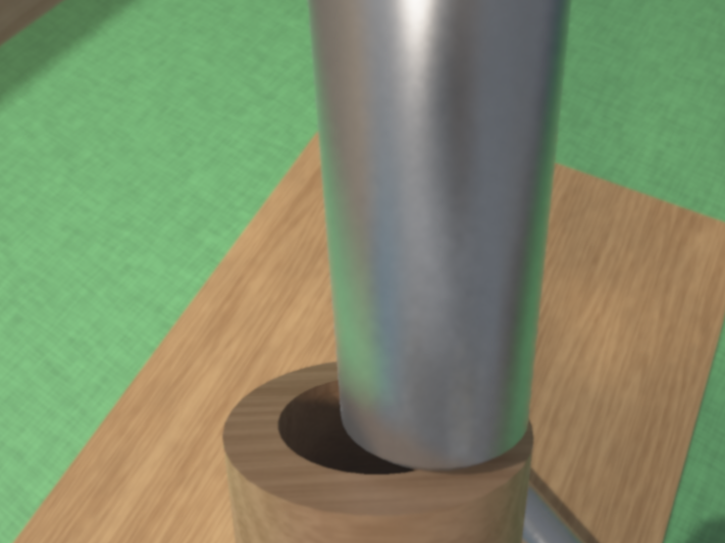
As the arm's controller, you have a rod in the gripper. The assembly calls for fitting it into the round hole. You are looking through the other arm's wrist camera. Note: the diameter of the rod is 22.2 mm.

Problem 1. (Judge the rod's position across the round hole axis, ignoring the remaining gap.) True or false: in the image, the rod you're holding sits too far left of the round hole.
False
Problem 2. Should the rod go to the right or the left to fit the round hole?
It should go to the left.
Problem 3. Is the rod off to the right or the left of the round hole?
It's off to the right.
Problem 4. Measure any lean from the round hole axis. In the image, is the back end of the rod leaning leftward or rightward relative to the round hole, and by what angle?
Leftward, 2°
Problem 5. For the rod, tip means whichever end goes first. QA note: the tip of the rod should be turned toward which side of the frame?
Left
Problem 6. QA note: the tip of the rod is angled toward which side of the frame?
Right
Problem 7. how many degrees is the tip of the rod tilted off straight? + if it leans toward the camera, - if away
-5°
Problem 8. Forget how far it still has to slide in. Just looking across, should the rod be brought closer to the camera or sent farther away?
farther away
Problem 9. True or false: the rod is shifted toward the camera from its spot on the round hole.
True
